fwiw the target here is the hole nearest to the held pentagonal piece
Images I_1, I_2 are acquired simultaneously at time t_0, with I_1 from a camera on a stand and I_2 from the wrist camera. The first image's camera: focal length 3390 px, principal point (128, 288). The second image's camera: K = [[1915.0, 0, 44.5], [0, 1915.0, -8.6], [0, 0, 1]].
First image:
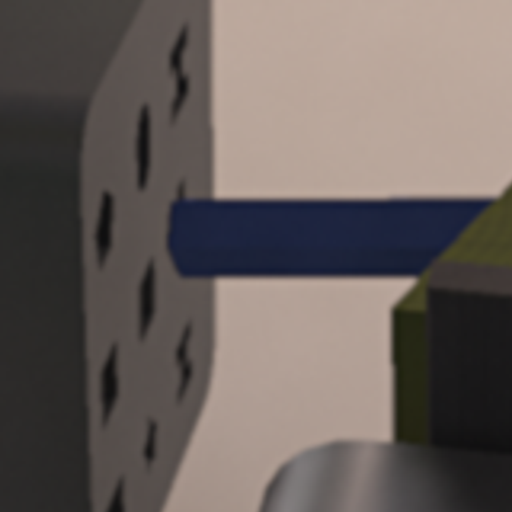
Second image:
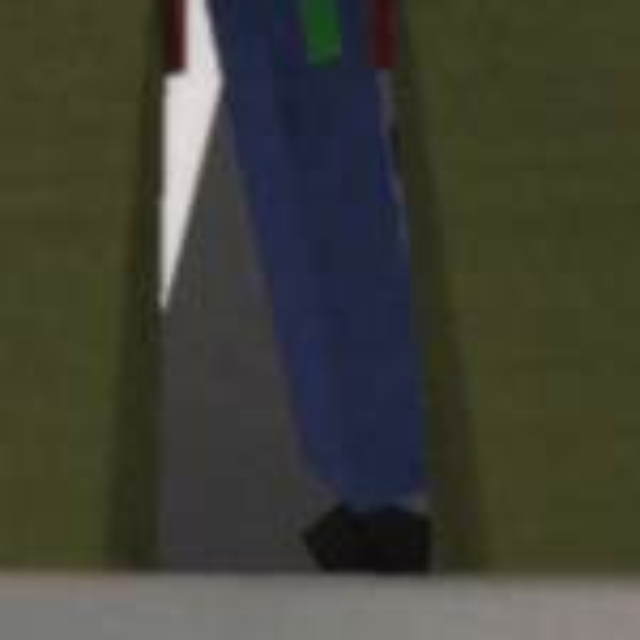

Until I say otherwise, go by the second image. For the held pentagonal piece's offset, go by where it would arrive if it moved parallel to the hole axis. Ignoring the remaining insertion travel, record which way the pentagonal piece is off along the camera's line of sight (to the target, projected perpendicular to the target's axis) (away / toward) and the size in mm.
Away, 1 mm
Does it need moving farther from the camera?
No.
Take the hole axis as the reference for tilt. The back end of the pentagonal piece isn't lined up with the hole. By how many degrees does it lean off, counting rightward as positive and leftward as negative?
-7°
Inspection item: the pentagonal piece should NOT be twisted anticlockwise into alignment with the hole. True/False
True
